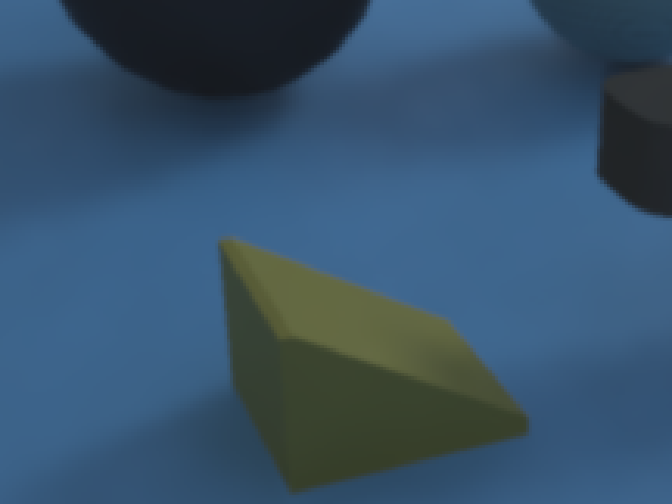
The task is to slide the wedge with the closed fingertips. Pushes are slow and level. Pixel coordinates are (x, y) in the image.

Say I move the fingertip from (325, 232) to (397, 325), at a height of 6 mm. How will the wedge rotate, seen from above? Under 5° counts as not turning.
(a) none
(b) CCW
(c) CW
c
